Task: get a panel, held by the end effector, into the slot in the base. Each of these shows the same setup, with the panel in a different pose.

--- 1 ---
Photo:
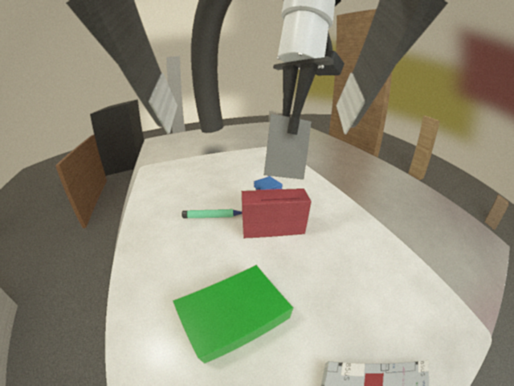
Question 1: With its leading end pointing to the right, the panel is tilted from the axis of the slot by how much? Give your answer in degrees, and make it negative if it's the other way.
-3

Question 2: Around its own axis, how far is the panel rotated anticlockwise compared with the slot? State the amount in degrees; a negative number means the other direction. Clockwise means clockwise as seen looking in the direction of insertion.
2

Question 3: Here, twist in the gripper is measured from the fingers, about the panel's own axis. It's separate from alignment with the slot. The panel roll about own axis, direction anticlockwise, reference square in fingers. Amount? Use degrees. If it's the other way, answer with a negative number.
-28

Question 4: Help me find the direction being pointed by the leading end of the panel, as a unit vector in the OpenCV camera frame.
[-0.12, 0.98, 0.18]

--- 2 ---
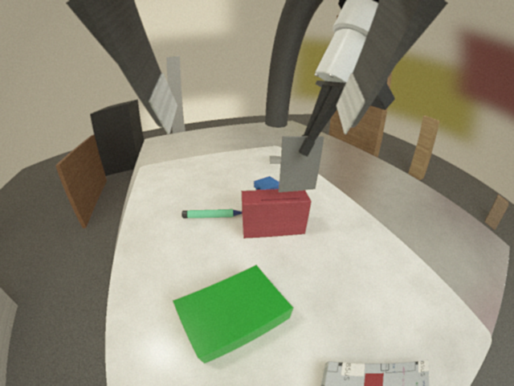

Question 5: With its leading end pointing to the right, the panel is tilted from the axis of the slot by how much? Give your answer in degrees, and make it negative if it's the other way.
0

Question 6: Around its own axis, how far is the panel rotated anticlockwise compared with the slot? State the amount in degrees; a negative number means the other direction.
3

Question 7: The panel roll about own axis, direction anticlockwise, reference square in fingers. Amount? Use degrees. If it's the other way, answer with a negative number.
0

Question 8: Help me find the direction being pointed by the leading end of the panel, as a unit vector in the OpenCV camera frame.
[-0.01, 0.83, 0.56]

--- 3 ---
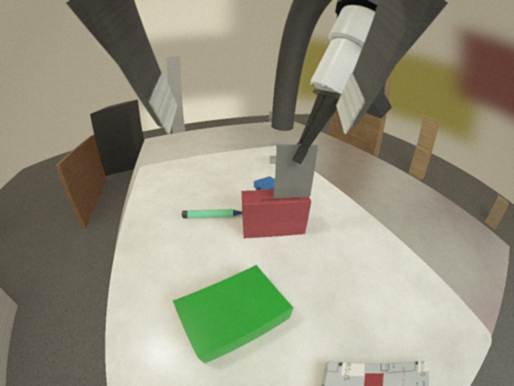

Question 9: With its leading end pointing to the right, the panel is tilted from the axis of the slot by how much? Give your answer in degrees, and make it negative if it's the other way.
0

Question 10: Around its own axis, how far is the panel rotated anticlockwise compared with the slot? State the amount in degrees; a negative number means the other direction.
0

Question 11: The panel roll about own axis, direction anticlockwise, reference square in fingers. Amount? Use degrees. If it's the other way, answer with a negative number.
0

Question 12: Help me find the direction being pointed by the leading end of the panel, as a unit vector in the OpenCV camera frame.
[-0.01, 0.85, 0.52]

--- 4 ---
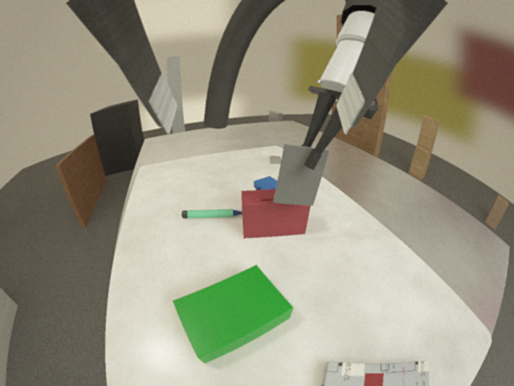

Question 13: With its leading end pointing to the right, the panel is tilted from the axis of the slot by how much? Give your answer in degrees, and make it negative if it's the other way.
-6

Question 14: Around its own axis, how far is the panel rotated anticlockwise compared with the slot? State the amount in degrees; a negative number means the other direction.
-4

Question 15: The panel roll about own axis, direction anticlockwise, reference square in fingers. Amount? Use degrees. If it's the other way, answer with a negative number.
-30

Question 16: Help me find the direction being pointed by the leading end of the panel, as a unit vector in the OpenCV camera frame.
[-0.12, 0.85, 0.51]

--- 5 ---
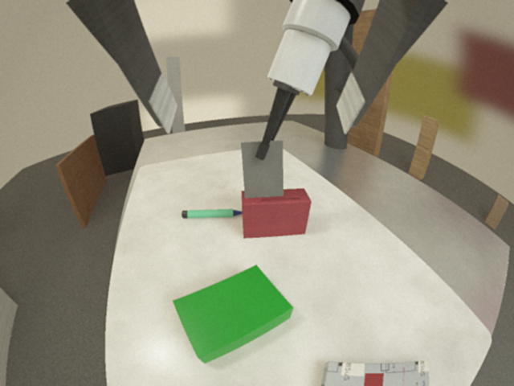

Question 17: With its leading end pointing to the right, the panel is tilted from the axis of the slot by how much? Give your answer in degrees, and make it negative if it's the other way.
4

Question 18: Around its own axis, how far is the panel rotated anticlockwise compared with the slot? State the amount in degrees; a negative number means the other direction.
-3

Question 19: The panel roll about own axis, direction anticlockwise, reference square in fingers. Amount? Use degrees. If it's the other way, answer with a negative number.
23

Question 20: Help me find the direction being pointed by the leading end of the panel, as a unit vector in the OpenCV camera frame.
[0.05, 0.92, 0.39]

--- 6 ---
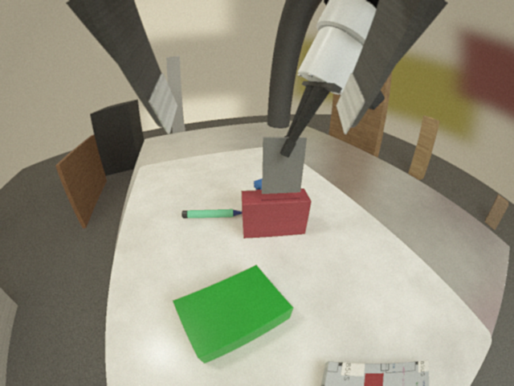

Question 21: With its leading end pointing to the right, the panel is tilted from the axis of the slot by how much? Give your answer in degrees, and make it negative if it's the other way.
0

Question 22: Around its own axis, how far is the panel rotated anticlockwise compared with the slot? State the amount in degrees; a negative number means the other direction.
0

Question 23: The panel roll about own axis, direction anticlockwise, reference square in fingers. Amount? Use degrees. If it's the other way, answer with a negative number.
0

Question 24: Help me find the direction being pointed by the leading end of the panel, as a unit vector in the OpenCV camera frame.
[-0.01, 0.85, 0.52]

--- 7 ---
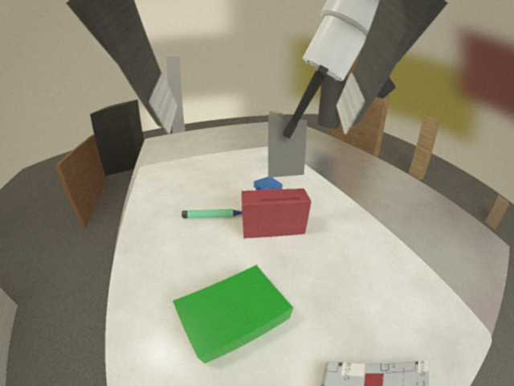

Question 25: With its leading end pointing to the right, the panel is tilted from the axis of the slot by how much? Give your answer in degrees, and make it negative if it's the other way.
2

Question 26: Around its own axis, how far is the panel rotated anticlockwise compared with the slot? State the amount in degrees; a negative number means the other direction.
10

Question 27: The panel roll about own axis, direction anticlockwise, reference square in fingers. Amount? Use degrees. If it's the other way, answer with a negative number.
30

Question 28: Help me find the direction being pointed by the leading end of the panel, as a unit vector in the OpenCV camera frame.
[0.01, 0.92, 0.38]

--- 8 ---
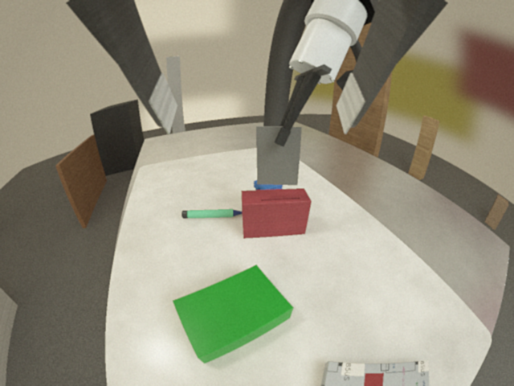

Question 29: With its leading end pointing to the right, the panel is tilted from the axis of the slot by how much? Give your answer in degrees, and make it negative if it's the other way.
2

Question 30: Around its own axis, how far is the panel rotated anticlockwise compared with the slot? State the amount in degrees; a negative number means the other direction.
-10

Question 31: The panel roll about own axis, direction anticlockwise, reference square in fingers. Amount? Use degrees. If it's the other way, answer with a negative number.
-11

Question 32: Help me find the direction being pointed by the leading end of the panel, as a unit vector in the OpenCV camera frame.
[0.02, 0.86, 0.50]
